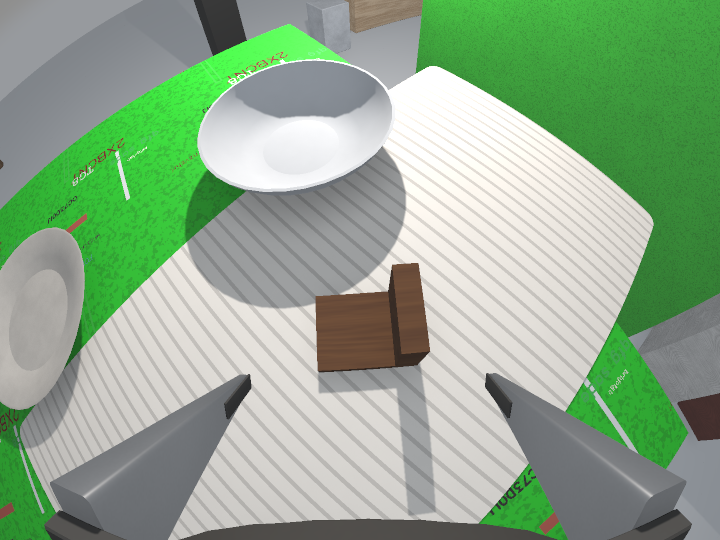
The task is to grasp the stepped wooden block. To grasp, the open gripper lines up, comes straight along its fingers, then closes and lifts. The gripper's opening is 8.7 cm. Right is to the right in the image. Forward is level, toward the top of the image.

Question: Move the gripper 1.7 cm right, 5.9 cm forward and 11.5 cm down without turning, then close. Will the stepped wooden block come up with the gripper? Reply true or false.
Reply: true

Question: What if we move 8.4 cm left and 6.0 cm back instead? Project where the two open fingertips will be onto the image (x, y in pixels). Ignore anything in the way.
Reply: (81, 486) and (256, 535)

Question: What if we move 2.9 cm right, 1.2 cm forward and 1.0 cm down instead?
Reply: (330, 356) and (538, 348)

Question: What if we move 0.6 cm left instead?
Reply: (235, 379) and (469, 381)

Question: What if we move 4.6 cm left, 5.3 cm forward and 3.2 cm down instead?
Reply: (199, 281) and (362, 280)
